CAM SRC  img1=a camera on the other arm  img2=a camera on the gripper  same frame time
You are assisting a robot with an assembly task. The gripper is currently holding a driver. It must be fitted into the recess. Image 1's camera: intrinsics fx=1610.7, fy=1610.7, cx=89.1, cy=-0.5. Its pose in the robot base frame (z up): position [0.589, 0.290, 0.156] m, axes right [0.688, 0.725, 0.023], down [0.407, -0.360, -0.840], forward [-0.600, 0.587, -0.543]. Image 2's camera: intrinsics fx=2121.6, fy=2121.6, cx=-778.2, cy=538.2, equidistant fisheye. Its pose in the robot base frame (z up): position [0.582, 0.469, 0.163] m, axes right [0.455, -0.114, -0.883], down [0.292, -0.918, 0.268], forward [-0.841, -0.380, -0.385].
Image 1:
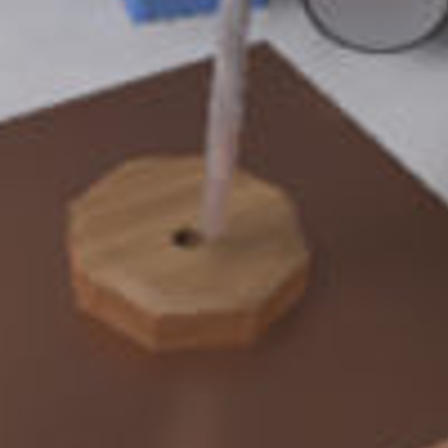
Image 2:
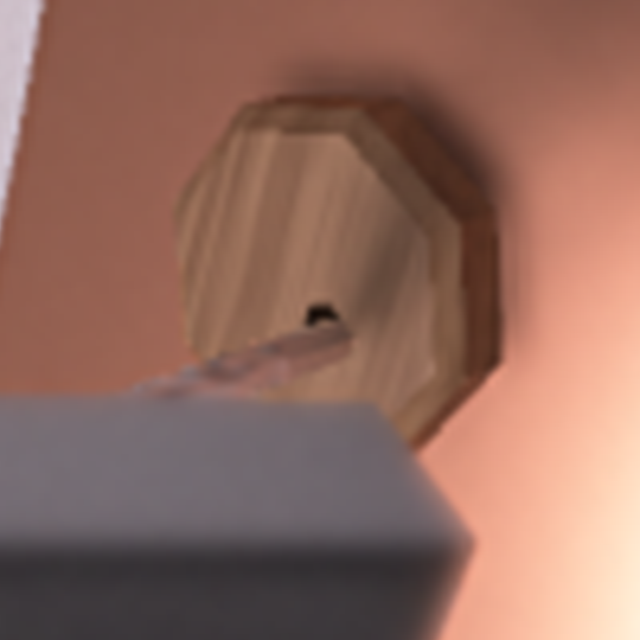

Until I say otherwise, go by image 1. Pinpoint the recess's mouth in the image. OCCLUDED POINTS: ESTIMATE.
(187, 238)

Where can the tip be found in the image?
(213, 231)

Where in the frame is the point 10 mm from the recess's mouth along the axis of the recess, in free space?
(192, 179)

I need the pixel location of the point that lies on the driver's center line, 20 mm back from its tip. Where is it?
(226, 107)

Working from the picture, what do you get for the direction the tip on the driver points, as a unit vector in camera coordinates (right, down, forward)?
[-0.03, 0.84, 0.54]

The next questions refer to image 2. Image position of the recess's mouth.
(323, 327)

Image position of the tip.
(338, 338)

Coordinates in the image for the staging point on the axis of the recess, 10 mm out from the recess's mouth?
(255, 352)

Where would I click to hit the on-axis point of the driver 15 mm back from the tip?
(233, 376)

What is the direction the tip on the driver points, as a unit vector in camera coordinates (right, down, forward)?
[0.88, -0.26, 0.39]

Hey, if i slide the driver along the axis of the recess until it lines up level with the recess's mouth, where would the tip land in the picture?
(359, 330)

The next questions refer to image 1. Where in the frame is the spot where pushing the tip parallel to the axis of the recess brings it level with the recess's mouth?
(212, 250)

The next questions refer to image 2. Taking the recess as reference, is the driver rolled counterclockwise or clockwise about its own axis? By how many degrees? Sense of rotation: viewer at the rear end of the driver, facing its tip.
Unclear from this view: probably between 11° clockwise and 26° counterclockwise. A closer look or another angle would help.

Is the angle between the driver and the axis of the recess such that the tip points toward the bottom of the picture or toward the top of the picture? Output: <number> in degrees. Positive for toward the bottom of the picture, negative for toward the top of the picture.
+1

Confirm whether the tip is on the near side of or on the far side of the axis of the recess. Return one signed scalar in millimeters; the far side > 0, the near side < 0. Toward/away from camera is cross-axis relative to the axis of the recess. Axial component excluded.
-4

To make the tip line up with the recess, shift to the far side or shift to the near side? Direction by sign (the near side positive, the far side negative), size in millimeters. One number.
-4

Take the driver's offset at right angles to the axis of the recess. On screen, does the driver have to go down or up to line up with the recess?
Up

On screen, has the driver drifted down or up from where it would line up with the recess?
Down
